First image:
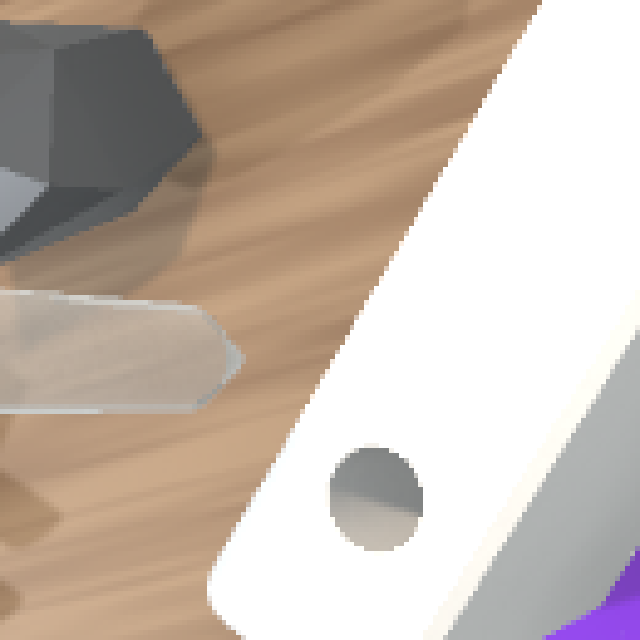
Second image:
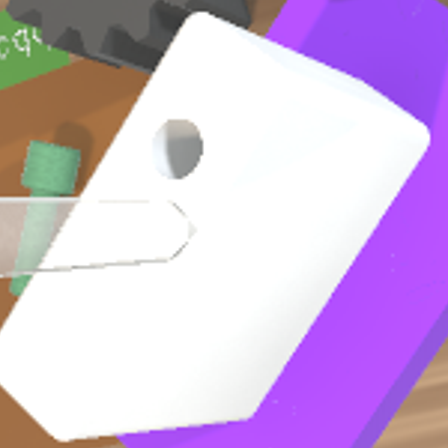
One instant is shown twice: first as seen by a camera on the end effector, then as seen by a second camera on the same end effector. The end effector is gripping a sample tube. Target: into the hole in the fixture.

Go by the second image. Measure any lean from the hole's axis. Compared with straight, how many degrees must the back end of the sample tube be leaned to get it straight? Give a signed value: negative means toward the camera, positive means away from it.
+3°

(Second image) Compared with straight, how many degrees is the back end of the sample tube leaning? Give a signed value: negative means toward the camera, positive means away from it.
-3°

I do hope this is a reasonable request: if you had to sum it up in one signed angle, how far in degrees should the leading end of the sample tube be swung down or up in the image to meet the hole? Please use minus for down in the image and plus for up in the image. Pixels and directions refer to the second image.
-5°

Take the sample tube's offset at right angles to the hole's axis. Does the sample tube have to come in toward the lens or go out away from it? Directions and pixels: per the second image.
out

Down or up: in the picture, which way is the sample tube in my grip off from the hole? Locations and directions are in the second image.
down

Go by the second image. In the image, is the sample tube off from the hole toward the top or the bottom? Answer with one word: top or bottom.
bottom

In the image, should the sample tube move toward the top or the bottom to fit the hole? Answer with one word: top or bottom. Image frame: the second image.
top
